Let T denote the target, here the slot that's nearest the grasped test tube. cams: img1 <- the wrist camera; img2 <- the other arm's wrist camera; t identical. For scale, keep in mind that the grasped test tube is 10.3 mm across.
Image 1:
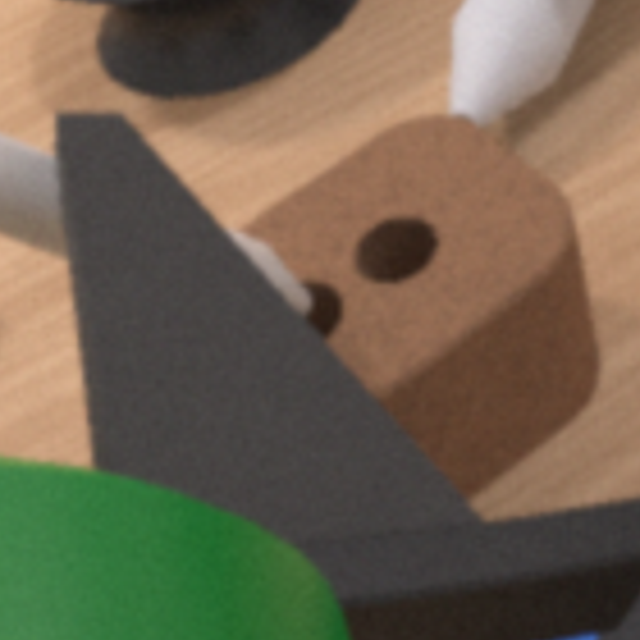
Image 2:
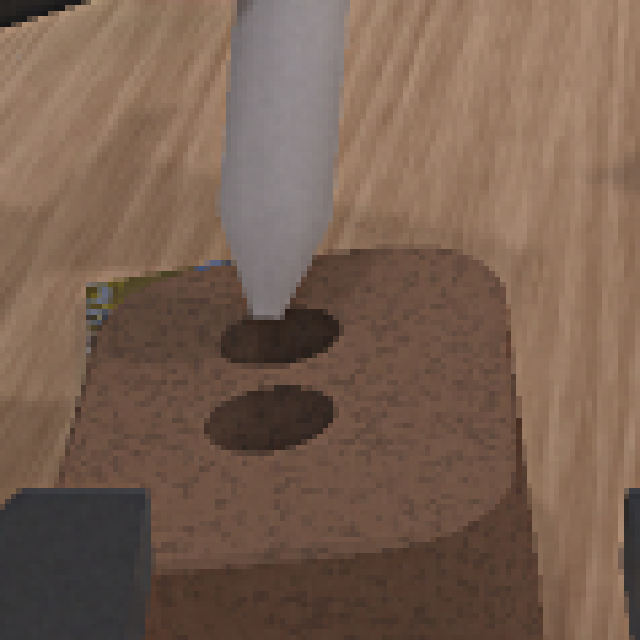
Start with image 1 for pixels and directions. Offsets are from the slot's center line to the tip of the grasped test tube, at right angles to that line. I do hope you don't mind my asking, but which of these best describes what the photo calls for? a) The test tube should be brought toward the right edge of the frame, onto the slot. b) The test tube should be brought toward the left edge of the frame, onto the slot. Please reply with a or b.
b
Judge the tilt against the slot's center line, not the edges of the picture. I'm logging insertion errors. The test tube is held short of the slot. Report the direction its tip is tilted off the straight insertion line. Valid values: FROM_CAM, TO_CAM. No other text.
TO_CAM
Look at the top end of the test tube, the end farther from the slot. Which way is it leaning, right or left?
Left
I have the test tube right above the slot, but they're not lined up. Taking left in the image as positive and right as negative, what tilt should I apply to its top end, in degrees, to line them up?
-35°
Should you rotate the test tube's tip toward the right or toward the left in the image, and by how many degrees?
Toward the left, 35°
